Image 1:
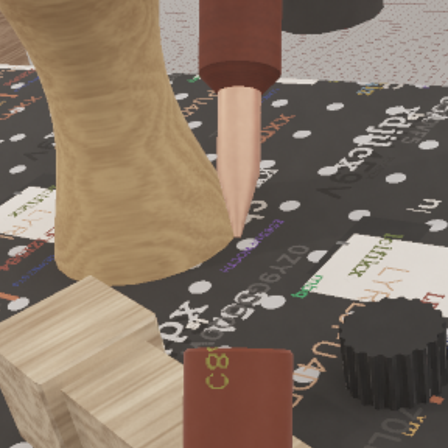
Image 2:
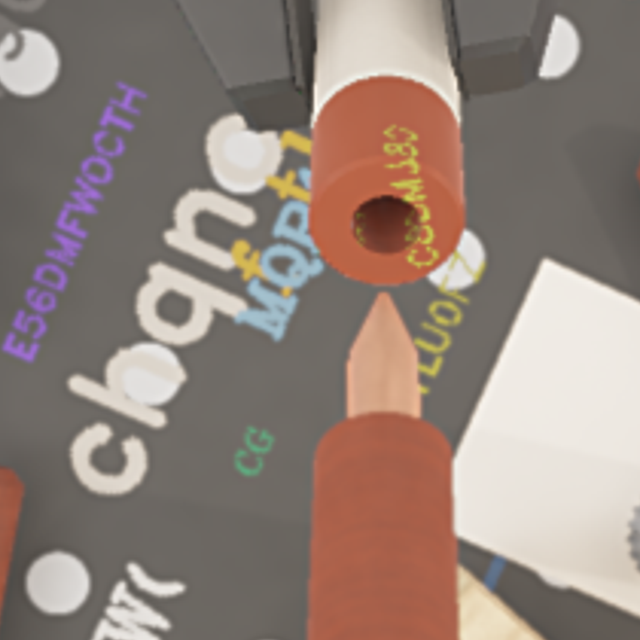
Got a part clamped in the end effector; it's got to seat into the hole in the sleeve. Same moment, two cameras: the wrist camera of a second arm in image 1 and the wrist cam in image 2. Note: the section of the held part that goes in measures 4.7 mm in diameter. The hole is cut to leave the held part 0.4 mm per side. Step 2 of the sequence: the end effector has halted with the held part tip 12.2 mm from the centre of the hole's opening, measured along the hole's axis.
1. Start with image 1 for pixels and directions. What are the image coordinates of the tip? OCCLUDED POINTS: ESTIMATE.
x=237, y=236

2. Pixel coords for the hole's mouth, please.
x=238, y=349

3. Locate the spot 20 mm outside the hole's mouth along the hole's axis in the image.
x=240, y=170

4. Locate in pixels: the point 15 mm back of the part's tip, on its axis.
x=239, y=98

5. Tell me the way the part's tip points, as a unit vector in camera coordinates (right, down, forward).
[-0.01, 1.00, 0.01]

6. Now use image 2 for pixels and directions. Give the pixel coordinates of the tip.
x=383, y=295

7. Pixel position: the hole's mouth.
x=386, y=225

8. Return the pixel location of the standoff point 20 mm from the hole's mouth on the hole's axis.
x=387, y=394

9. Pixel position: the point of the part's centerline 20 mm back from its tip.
x=383, y=489

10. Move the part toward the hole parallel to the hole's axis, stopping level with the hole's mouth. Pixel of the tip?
x=383, y=197

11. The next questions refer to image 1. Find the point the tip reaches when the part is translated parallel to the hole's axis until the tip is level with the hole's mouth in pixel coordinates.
x=236, y=348

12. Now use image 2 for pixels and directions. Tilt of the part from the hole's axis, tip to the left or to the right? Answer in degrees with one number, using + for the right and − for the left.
0.0

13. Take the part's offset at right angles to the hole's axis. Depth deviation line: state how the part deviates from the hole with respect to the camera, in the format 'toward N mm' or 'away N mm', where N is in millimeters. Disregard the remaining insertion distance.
toward 3 mm

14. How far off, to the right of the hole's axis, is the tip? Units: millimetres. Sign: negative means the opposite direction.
0
